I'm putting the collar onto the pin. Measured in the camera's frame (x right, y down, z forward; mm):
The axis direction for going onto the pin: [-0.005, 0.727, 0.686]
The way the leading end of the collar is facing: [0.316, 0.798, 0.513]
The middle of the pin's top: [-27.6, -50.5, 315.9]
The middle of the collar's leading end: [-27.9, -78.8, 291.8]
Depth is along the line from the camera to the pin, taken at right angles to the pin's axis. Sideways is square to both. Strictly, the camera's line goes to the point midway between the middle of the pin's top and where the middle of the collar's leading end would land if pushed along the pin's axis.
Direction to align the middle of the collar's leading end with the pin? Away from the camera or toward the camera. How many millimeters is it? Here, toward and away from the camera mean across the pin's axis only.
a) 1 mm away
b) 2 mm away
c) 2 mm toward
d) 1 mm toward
c
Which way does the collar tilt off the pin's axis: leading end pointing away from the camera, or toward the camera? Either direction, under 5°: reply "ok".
Toward
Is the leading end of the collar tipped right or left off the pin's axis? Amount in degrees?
18° right
